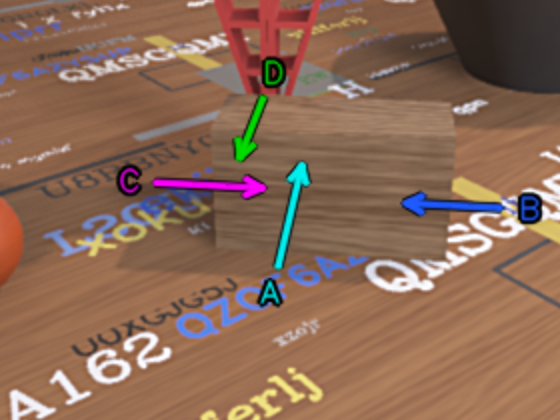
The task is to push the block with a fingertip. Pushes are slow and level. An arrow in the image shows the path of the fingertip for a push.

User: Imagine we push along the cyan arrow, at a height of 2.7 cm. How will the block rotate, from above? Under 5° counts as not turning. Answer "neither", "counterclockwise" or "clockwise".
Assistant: clockwise
